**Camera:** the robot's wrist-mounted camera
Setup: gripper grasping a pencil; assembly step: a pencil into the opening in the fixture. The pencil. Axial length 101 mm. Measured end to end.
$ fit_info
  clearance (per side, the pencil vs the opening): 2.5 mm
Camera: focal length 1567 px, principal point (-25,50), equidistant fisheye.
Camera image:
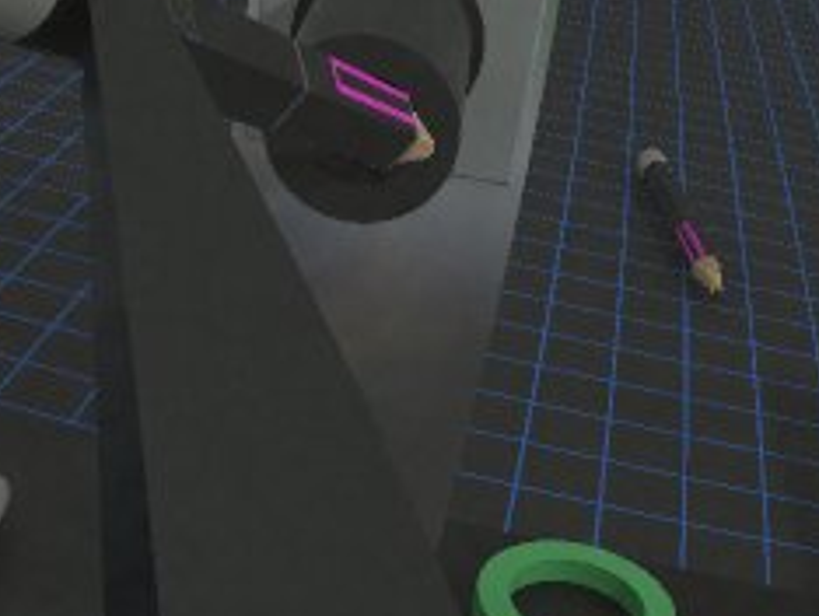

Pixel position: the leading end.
(436,152)

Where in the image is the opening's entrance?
(360,130)

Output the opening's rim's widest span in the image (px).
118 px

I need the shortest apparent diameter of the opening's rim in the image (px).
111 px

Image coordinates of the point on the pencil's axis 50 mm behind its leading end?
(263,80)

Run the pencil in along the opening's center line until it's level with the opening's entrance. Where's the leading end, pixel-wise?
(437,142)

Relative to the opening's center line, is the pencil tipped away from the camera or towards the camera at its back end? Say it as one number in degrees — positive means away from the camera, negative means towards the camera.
-23.9

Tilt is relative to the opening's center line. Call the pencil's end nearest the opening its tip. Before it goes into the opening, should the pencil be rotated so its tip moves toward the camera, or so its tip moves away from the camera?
It should be rotated so its tip moves toward the camera.

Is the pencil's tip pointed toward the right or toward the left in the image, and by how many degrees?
Toward the right, 20.6°

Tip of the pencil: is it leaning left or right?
Right.

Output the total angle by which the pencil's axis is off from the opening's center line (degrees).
31.1°

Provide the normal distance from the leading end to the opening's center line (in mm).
9.4 mm
